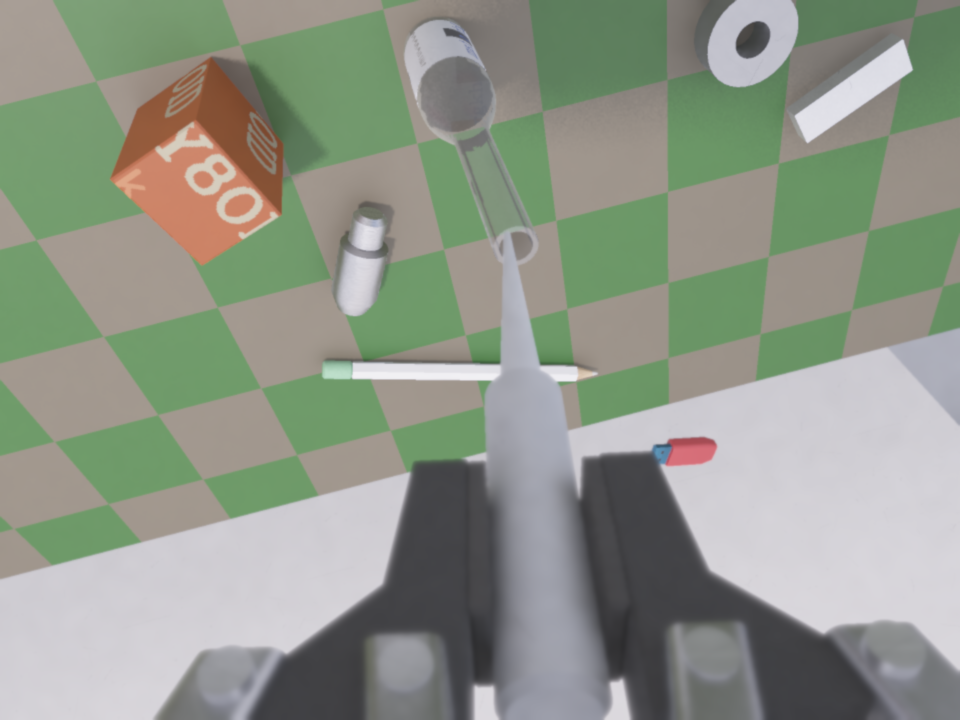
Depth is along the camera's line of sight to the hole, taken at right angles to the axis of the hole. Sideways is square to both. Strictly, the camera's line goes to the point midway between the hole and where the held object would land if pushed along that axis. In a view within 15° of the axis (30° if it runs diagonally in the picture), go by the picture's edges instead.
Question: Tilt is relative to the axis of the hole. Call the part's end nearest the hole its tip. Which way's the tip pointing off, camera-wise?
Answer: Away from the camera.
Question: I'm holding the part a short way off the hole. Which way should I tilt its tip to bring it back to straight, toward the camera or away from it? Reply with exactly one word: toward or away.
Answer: toward
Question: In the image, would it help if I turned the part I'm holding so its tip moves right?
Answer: No
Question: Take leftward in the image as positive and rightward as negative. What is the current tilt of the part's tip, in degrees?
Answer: -7°
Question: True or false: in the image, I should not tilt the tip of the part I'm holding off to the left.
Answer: False
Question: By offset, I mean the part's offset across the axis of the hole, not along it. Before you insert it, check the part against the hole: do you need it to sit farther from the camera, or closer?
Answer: Farther
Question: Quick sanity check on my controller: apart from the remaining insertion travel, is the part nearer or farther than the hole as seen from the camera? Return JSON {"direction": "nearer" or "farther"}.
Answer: {"direction": "nearer"}
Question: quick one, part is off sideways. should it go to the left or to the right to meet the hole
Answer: to the right
